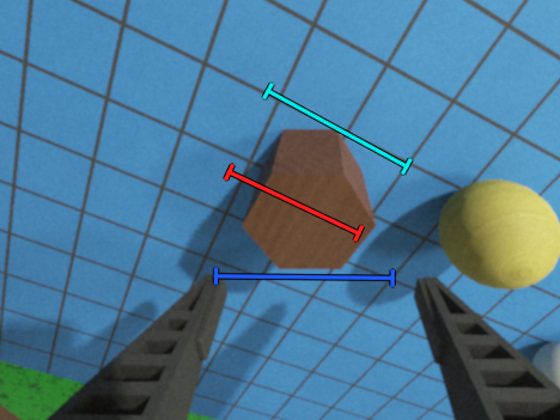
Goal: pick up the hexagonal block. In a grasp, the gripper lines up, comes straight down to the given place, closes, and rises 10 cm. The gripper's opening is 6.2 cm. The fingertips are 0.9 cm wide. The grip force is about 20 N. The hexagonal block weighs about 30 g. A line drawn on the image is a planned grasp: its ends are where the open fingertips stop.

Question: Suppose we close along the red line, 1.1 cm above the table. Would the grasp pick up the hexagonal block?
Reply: Yes
